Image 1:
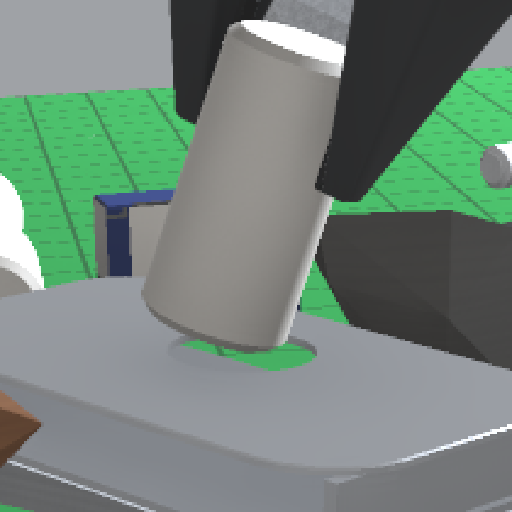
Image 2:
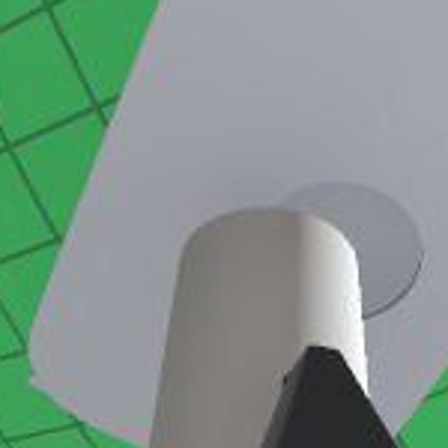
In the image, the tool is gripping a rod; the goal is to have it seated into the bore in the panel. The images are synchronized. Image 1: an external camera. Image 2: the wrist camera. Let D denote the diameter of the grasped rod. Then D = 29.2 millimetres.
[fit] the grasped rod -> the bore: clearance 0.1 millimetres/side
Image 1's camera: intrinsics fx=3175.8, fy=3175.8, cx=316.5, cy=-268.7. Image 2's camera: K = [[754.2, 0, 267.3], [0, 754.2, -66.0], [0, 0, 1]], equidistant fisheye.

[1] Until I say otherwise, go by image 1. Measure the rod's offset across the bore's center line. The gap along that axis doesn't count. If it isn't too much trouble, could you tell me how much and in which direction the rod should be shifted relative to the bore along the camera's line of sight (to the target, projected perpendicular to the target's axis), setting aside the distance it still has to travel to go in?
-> 10 mm away from the camera
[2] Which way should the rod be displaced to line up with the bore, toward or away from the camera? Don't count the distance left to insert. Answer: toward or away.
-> away
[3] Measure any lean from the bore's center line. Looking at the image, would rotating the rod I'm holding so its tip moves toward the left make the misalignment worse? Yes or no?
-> Yes
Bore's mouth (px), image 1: [241, 350]
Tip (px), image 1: [210, 325]
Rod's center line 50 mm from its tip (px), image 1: [291, 80]
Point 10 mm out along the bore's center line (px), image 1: [243, 300]
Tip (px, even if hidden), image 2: [268, 262]
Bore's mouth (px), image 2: [338, 256]
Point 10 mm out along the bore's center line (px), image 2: [335, 286]
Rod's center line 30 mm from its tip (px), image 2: [262, 411]
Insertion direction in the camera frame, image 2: [0.13, -0.10, 0.99]
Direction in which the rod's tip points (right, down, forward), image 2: [0.03, -0.36, 0.93]
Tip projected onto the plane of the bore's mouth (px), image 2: [273, 241]
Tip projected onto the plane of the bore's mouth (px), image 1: [209, 363]
